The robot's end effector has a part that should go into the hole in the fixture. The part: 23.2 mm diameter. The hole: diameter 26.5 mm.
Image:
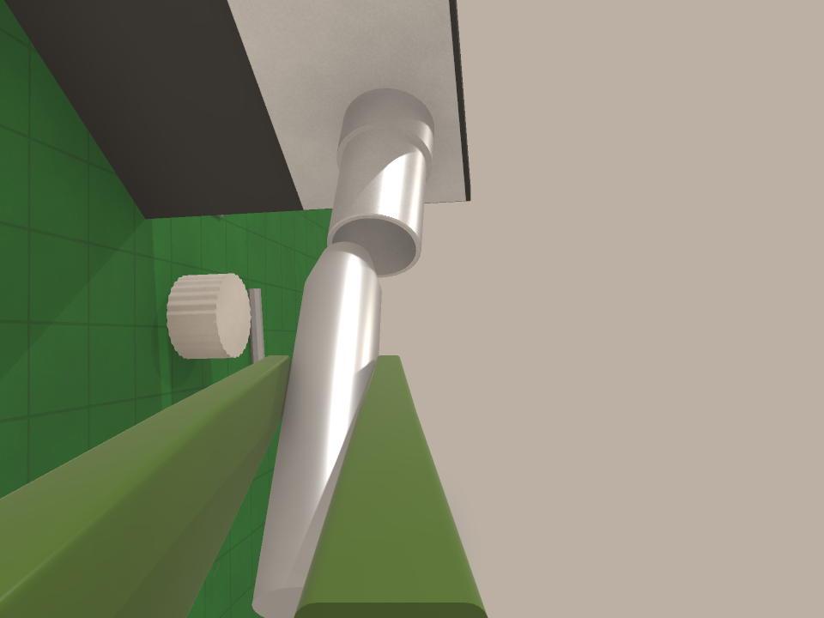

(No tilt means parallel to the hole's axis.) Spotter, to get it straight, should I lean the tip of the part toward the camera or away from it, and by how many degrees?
Toward the camera, 7°
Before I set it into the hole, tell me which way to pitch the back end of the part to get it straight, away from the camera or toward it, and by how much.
Away from the camera by 7°
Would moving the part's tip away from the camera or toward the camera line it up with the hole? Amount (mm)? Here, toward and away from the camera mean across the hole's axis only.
3.7 mm toward
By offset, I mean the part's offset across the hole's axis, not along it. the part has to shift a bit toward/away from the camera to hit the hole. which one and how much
toward, 3.7 mm
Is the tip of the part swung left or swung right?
It's swung left.
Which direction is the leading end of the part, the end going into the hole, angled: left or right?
left
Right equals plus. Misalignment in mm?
-8.0 mm
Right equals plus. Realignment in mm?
8.0 mm
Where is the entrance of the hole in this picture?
(374, 248)
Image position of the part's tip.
(346, 260)
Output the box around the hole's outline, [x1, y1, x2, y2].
[332, 218, 416, 275]
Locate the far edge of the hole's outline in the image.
(369, 274)
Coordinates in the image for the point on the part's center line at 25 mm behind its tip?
(340, 319)
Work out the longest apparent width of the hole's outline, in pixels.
84
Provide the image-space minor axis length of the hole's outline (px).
56
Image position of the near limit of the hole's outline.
(378, 218)
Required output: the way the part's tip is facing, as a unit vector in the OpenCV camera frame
[0.00, -0.73, 0.69]
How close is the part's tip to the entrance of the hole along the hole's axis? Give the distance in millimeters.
3.5 mm
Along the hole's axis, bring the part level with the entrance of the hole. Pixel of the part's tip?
(347, 252)
